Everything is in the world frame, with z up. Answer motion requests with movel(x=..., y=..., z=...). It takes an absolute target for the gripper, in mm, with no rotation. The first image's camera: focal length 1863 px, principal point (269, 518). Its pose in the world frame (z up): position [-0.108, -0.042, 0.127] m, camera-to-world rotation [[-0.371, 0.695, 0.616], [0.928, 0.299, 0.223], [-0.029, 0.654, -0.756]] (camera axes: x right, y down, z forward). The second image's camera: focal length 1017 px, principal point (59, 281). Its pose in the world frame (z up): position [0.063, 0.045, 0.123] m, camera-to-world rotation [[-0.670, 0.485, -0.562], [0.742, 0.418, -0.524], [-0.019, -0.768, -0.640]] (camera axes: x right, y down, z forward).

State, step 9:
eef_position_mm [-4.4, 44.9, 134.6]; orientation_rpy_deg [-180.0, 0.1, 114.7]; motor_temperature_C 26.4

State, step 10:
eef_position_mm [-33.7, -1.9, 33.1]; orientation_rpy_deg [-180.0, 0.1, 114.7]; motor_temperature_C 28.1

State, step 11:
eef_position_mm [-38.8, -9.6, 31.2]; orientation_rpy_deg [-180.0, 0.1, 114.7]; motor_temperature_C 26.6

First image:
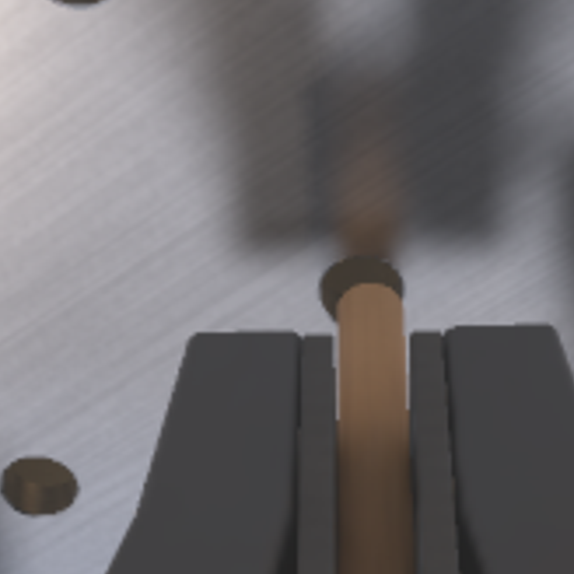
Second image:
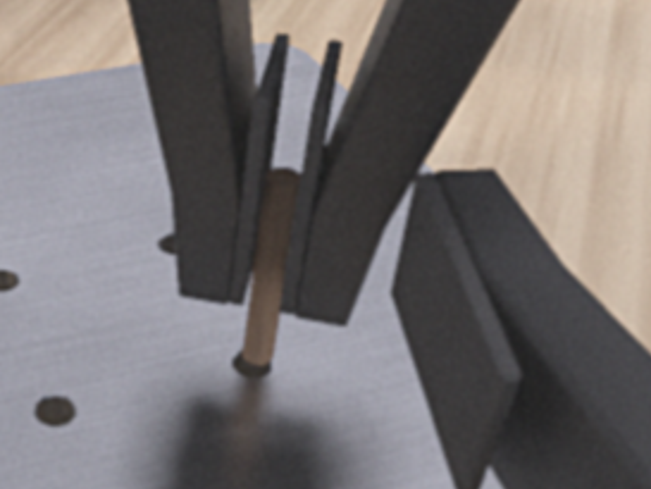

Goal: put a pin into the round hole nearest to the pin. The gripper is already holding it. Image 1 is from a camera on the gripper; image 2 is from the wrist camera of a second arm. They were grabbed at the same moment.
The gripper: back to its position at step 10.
movel(x=-33.7, y=-1.9, z=33.1)
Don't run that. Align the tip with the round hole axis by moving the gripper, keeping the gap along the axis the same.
movel(x=-38.5, y=-10.2, z=31.2)
